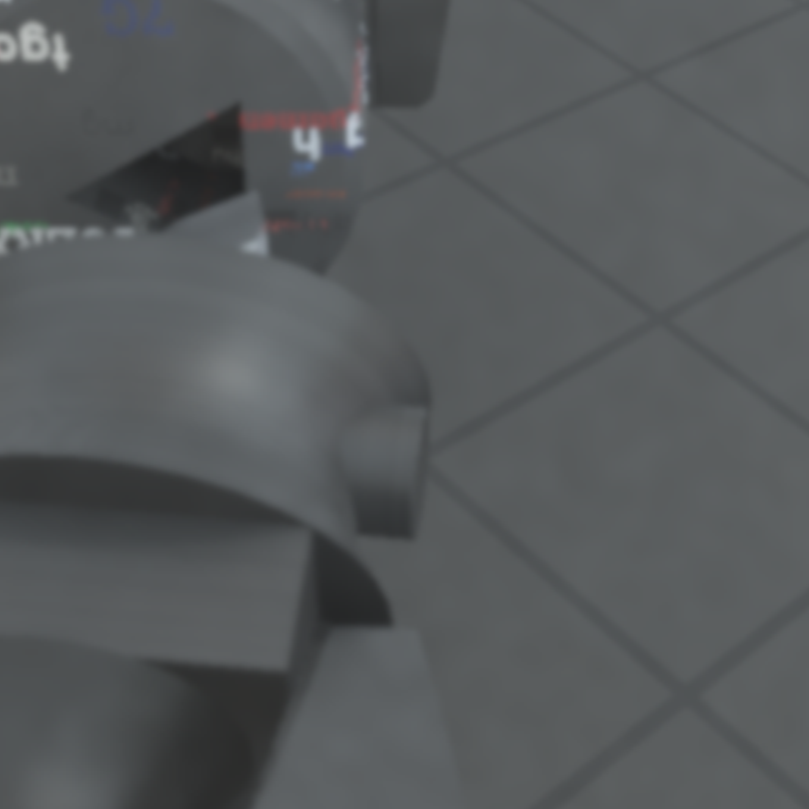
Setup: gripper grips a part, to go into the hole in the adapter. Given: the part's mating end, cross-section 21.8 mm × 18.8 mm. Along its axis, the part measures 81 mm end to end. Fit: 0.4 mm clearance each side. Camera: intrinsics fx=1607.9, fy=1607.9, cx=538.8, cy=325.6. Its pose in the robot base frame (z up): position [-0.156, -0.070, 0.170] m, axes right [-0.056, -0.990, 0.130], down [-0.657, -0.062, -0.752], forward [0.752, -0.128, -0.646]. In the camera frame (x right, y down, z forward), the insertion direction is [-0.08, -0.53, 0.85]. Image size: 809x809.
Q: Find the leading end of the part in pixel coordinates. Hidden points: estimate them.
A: (232, 225)
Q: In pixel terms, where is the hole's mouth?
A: (186, 197)
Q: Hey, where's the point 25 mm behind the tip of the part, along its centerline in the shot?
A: (175, 399)
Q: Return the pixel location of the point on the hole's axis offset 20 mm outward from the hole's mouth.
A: (164, 289)
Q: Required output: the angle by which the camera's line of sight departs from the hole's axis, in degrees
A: 28 deg
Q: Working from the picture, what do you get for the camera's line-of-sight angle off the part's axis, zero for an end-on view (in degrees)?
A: 42 deg
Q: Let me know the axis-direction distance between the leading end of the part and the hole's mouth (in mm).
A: 11.8 mm
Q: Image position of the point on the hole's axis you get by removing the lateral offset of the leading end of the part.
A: (173, 249)
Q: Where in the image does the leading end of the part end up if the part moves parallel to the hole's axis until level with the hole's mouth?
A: (242, 174)
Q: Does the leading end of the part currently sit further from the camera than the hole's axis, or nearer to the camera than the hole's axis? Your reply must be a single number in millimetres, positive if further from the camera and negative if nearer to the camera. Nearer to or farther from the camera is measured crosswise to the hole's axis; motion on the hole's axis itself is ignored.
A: -4.2
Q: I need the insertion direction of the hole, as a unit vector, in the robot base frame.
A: [0.99, 0.00, -0.16]
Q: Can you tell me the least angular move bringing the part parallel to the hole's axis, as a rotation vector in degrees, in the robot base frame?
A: [1, 12, 7]
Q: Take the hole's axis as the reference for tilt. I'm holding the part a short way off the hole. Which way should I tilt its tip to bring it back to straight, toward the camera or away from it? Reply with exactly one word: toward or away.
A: away
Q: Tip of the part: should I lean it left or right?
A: Left.
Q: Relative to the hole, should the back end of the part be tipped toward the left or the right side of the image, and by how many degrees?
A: Toward the right side, 5 degrees
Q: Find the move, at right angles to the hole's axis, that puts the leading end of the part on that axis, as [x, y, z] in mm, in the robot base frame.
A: [-0.5, 6.0, -3.2]
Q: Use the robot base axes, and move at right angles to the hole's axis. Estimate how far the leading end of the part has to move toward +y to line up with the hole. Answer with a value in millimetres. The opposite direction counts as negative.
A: 6.0
